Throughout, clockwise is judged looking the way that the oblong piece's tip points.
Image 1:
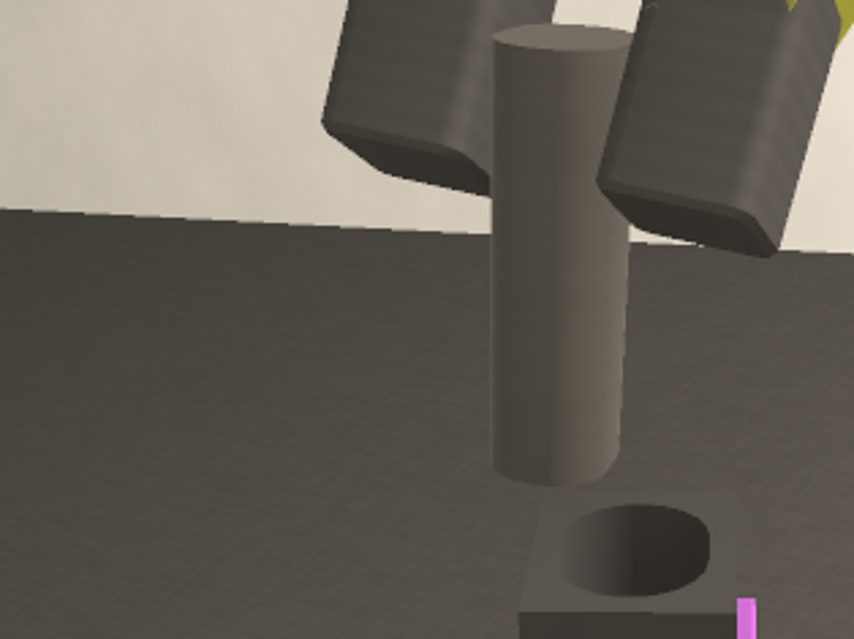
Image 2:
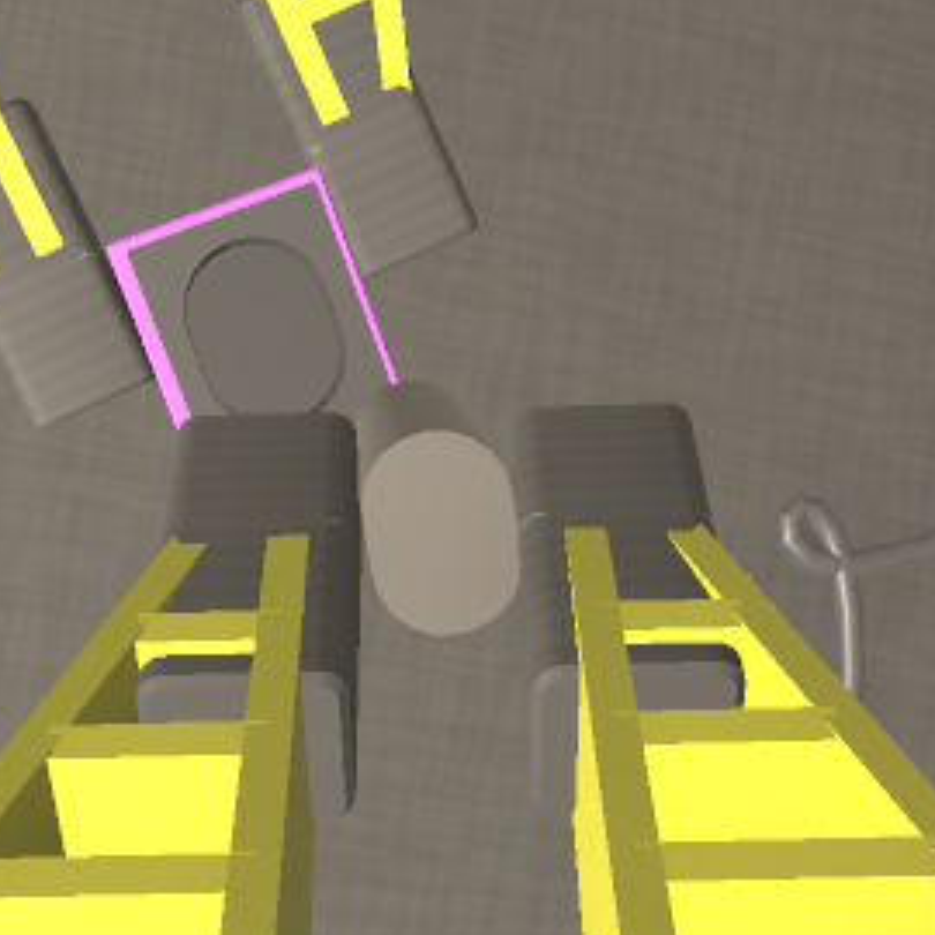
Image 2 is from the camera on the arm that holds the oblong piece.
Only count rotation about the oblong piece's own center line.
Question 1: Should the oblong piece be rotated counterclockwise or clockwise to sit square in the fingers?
Clockwise
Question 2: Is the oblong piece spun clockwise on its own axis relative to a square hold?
No
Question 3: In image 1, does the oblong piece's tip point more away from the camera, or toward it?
Away
